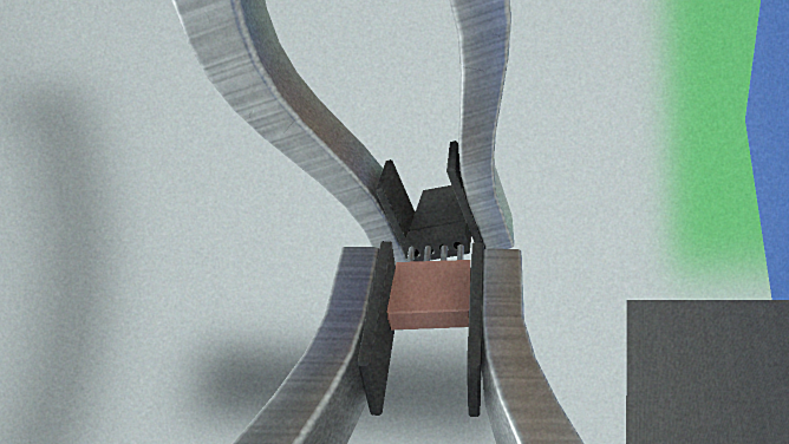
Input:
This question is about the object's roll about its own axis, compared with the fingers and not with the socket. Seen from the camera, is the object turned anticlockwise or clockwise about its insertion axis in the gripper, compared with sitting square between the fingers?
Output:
Anticlockwise
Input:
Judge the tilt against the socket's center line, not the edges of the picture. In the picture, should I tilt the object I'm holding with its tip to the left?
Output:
No
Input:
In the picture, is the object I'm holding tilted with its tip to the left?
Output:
Yes
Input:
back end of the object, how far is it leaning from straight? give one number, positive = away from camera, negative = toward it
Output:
+9°
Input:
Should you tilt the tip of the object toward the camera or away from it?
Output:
away
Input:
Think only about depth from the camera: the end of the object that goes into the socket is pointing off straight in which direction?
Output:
Toward the camera
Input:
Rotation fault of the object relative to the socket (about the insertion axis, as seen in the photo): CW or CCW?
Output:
CW
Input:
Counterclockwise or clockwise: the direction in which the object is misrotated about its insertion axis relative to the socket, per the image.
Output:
clockwise
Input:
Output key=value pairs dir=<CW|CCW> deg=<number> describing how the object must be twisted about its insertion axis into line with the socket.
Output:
dir=CCW deg=9
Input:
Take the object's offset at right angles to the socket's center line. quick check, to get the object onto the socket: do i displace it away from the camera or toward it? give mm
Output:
away from the camera, 7 mm
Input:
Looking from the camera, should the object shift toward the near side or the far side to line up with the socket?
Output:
Far side
